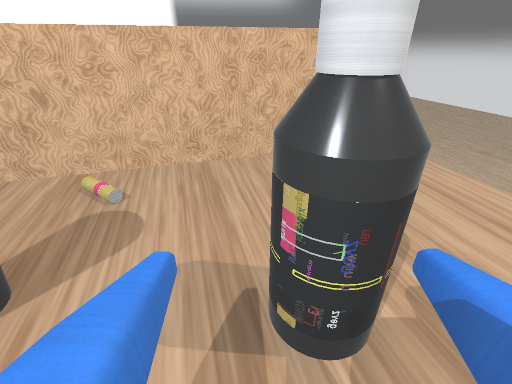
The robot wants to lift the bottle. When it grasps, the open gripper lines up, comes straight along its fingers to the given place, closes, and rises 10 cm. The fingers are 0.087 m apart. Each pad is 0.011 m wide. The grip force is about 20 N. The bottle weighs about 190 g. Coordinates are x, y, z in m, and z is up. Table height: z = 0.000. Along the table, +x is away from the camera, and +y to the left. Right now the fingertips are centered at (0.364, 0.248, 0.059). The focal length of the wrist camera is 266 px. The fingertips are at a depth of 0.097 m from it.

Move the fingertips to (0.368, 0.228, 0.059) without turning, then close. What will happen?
It slips out as the fingers close.

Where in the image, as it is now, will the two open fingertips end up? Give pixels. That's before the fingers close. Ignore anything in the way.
(230, 255) and (459, 253)

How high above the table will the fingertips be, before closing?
0.059 m

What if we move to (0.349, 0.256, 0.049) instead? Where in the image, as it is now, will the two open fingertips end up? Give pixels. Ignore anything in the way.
(143, 318) and (406, 314)

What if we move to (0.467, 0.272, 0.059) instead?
(180, 158) and (303, 157)

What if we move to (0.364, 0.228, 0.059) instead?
(229, 262) and (467, 260)

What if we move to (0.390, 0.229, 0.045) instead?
(233, 245) and (416, 243)

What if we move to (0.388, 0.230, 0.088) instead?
(227, 162) and (448, 161)

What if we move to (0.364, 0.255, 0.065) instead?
(151, 249) and (397, 247)

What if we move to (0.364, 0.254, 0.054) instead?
(161, 273) and (394, 271)

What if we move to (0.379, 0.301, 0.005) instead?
(93, 321) and (264, 319)
